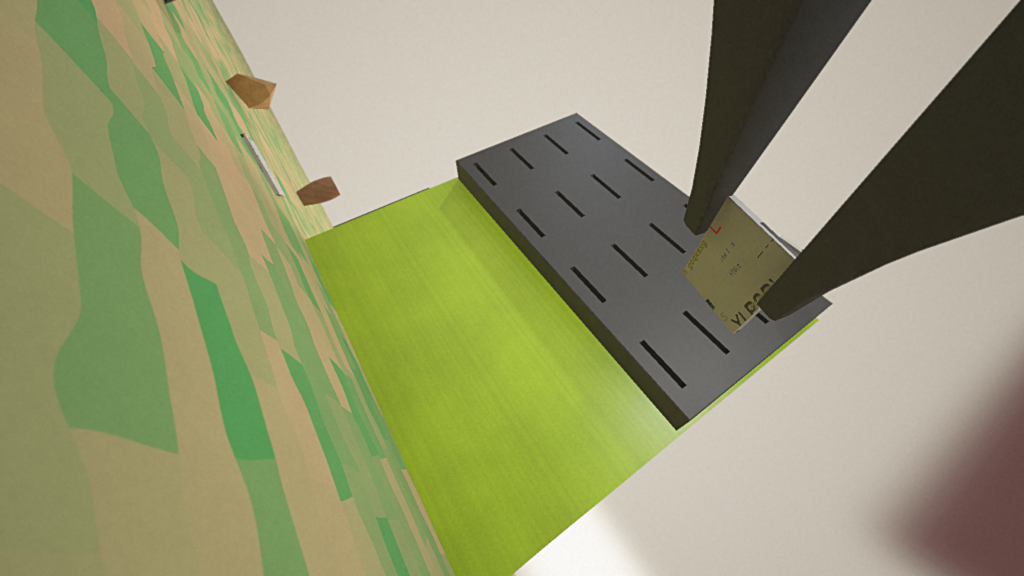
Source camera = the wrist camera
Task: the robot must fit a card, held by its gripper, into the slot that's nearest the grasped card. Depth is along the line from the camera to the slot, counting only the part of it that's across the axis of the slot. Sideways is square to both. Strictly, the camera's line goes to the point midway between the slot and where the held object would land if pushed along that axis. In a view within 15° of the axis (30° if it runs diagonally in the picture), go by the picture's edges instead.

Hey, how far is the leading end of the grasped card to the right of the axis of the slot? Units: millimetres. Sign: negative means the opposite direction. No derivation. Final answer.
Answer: -0.9
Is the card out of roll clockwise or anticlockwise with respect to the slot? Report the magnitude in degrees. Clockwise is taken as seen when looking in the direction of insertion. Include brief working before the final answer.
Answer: Across its leading end, its midline runs from (684, 271) to (735, 333)
Matched to the slot, that would run from (678, 274) to (741, 329)
So it's rolled about 12° clockwise
=> Clockwise, 12°
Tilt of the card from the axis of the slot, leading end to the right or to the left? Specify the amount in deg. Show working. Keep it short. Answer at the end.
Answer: Leading end at (708, 300)
30 mm back along its center line: (761, 233)
If it were straight, that would be at (761, 233)
The difference has a component of 0.6 px to the left
At about 4.61 px/mm, that's 0.6 / 4.61 = 0.1 mm
Its tail end leans asin(0.1 / 30) = 0° that way
=> 0°
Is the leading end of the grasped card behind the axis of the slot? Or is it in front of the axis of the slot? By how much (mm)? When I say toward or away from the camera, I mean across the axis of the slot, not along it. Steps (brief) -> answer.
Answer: Leading end at (708, 300), slot at (662, 363)
Gap along the axis ≈ 52.0 mm
Pushed straight in, it lands at (656, 366)
Its miss has a component of 6.5 px toward the viewer
Scale that way ≈ 2.06 px/mm
Offset = 6.5 / 2.06 = 3.2 mm
=> In front, 3.2 mm
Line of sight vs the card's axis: 41°
